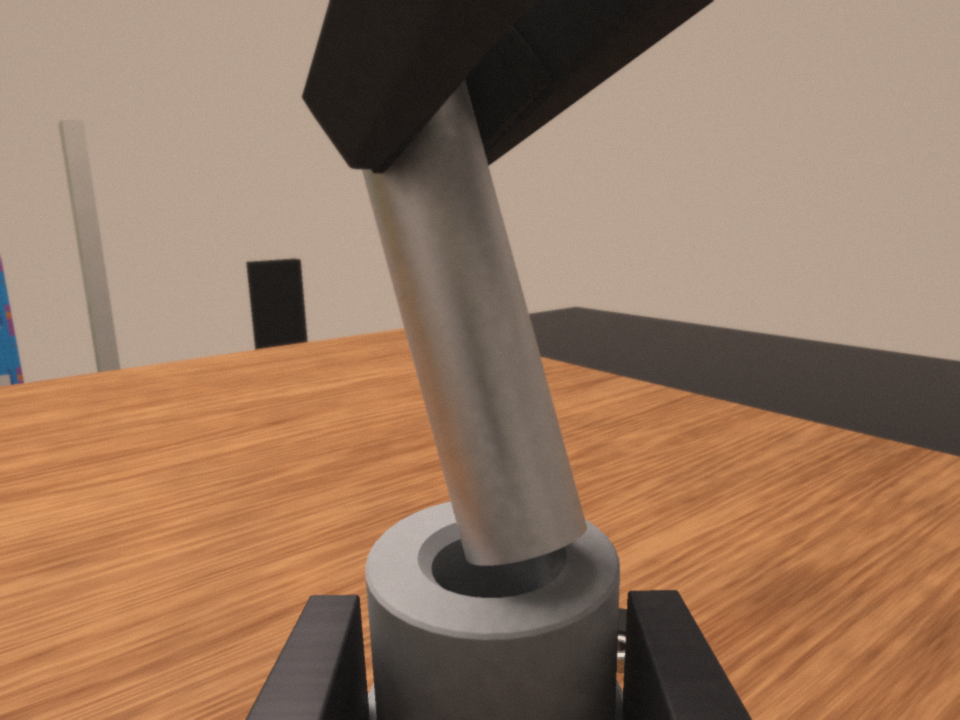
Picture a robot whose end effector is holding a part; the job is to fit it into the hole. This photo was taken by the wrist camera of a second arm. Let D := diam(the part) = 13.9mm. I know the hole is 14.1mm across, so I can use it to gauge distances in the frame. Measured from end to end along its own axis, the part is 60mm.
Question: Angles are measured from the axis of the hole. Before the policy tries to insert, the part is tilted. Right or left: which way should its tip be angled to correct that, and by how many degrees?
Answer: Left, 14.4 degrees
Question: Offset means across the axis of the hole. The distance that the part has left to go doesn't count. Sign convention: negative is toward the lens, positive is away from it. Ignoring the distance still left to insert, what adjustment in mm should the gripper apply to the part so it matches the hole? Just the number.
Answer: 2.0
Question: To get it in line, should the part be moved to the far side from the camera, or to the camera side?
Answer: To the far side from the camera, 2.0 mm.
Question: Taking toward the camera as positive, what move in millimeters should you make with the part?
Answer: -2.0 mm
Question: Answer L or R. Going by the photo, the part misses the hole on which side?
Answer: R
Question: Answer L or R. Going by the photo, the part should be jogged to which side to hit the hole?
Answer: L
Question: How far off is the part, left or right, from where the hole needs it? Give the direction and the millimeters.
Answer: 3.9 mm right
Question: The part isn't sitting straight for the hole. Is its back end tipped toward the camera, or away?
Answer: Away
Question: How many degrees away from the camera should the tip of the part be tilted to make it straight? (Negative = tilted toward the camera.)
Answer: 16.0°
